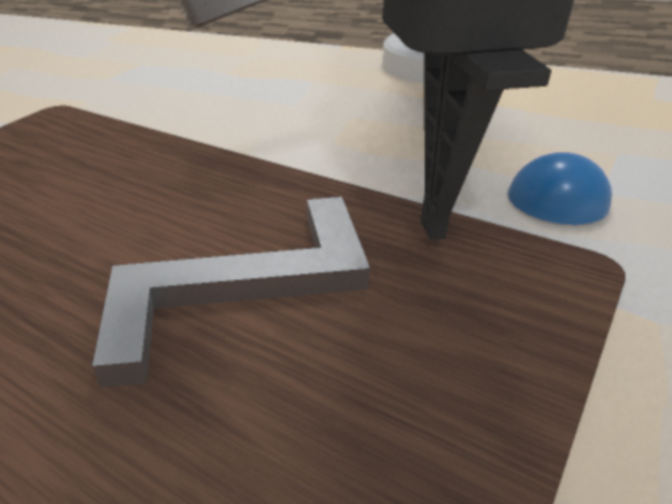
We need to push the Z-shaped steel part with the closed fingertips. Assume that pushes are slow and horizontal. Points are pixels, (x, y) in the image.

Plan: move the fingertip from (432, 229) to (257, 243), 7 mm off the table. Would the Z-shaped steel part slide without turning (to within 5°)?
No
